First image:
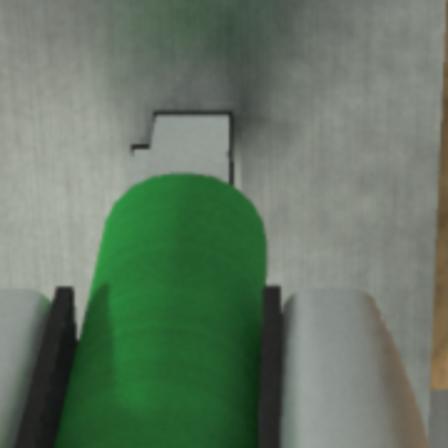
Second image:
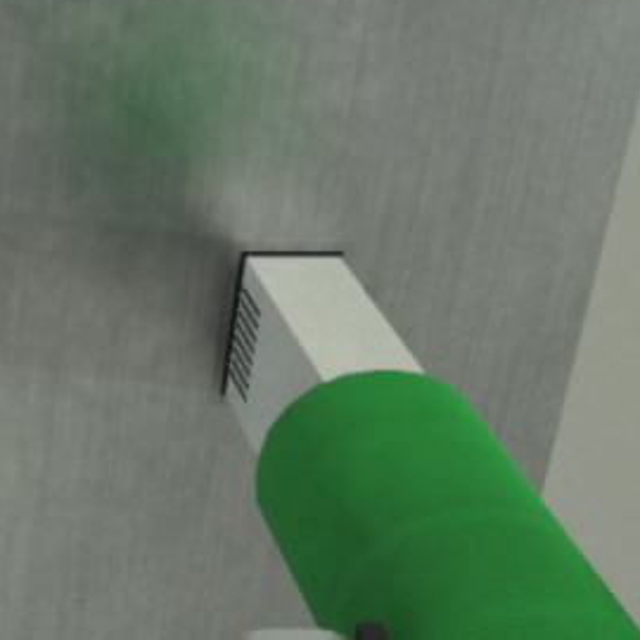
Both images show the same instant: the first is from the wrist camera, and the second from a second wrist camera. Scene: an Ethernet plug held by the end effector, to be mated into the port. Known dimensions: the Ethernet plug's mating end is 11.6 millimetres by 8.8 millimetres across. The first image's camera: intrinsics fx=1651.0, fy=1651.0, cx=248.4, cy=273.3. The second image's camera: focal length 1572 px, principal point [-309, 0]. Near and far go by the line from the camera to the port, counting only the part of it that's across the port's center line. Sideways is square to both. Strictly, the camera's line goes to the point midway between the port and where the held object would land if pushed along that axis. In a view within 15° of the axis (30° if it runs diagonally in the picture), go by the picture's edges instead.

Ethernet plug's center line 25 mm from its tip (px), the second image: [433, 573]
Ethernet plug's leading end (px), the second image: [280, 326]
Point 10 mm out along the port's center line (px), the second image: [332, 410]
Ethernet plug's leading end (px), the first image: [194, 172]
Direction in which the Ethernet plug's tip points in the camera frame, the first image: [0.02, -0.48, 0.88]
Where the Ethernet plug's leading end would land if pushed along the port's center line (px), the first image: [195, 171]
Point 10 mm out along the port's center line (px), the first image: [188, 219]
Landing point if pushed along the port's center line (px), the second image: [279, 324]
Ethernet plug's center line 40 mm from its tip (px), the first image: [165, 408]
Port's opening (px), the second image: [280, 324]
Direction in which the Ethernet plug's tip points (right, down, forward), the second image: [0.00, -0.37, 0.93]
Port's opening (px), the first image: [194, 171]
